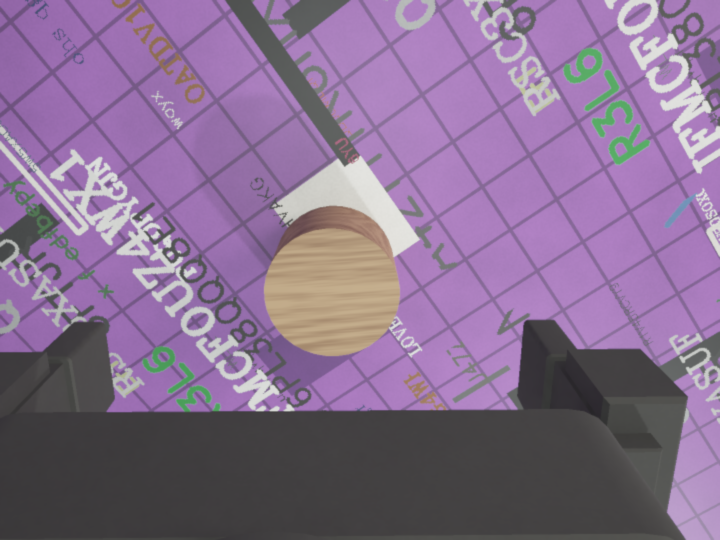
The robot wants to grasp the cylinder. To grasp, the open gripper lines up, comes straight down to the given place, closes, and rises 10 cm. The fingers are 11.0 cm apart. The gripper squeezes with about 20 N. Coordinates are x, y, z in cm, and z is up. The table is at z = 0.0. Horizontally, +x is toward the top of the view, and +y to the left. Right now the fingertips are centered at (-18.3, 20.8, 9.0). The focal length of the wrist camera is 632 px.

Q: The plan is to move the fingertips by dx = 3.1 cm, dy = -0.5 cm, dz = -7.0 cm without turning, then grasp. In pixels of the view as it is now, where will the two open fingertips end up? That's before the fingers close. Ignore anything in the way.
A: (186, 194) and (492, 193)

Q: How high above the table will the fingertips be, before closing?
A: 2.0 cm

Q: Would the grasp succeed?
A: No
